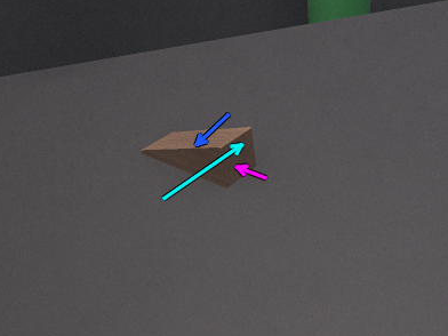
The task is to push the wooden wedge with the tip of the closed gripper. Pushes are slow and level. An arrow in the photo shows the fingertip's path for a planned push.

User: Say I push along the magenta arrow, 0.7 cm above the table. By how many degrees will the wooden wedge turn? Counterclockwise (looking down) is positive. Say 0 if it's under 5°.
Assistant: 0
